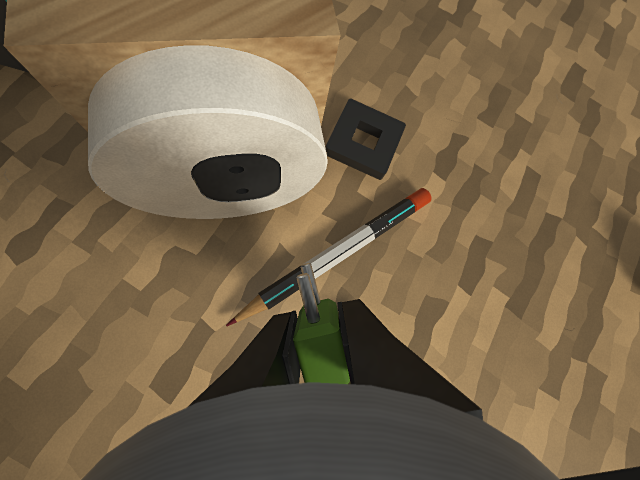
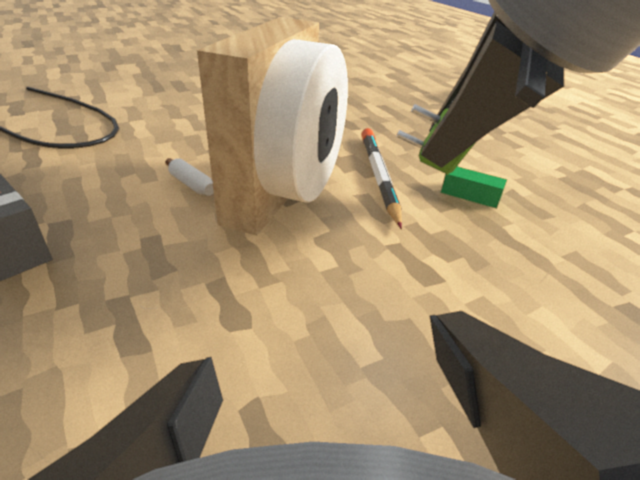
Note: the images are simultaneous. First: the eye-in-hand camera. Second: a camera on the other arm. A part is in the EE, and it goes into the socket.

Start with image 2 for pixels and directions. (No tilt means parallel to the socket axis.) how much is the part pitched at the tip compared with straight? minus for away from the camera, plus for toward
+13.7°

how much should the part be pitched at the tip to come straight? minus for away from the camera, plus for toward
-13.7°

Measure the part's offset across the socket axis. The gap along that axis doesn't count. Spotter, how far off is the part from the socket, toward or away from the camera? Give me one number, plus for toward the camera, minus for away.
-16.0 mm

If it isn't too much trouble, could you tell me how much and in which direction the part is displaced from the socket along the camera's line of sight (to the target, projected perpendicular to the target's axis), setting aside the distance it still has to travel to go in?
16.0 mm away from the camera

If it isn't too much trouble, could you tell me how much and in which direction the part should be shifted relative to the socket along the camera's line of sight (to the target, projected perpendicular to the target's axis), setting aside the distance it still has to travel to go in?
16.0 mm toward the camera

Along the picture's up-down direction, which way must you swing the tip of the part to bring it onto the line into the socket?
Downward

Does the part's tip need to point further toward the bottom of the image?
Yes

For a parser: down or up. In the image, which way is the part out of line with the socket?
up

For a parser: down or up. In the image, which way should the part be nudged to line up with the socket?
down
